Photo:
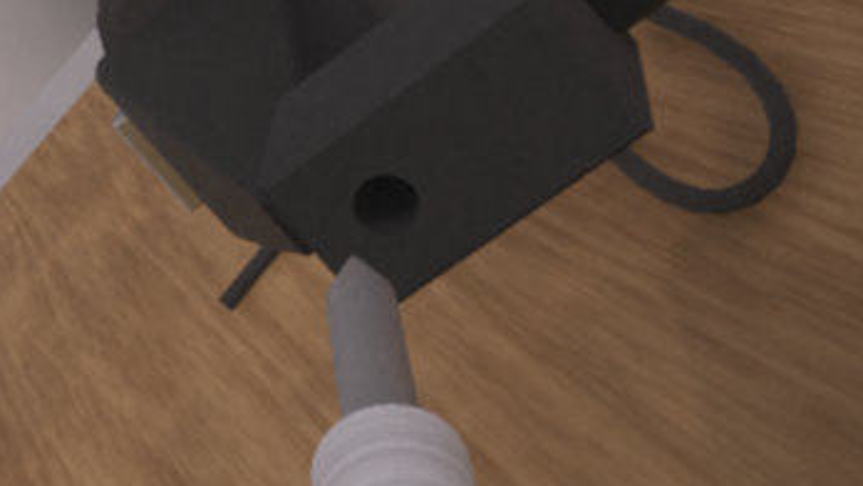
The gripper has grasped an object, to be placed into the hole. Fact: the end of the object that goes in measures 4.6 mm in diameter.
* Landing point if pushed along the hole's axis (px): (369, 144)
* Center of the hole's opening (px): (386, 205)
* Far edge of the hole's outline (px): (382, 235)
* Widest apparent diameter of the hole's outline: 67 px
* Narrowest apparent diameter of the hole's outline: 60 px
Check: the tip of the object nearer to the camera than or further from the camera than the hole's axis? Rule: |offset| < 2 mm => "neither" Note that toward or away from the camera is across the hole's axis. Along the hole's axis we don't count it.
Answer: Nearer
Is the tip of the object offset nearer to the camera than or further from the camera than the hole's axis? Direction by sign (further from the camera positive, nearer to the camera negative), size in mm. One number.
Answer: -5
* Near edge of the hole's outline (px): (390, 174)
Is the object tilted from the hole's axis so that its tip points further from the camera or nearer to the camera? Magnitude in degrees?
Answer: 1° further
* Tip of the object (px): (353, 260)
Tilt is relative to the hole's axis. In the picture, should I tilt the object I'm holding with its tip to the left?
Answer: No
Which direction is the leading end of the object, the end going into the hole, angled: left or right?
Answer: left
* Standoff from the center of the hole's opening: 23 mm
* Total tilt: 7°
